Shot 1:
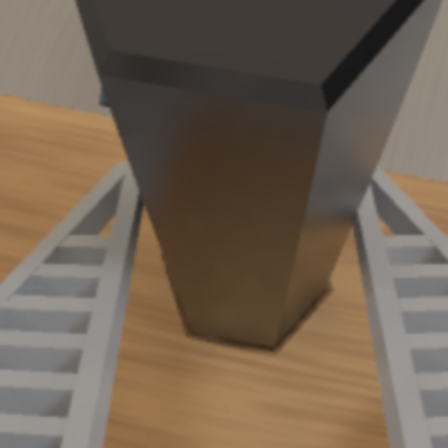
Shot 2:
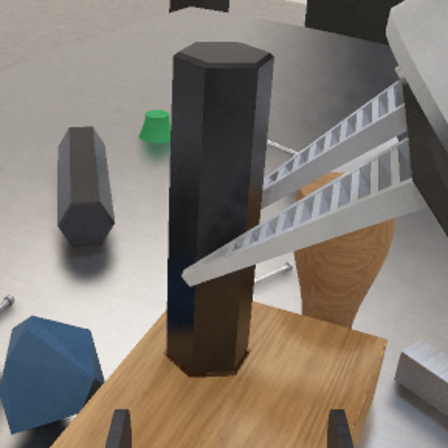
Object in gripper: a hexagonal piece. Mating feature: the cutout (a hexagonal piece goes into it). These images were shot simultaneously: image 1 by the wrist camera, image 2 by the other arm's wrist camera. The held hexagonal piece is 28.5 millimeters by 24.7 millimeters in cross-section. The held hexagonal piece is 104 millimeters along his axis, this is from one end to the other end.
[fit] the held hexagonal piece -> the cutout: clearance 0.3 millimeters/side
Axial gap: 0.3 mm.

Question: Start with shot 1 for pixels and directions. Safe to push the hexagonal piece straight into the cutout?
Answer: Yes. It's lined up and straight, so push it straight in.
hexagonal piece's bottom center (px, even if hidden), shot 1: (246, 272)
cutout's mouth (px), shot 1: (246, 273)
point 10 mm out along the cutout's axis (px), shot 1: (246, 260)
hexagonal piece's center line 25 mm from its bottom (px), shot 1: (246, 236)
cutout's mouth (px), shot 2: (207, 351)
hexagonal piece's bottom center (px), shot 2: (207, 351)
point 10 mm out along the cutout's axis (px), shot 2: (209, 328)
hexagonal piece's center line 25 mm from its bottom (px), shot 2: (210, 290)
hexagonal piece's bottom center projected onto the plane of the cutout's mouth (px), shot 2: (207, 352)
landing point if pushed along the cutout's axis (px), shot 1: (246, 273)

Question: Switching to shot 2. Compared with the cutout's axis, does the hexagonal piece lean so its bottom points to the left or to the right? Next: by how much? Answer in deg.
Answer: 0.6° right
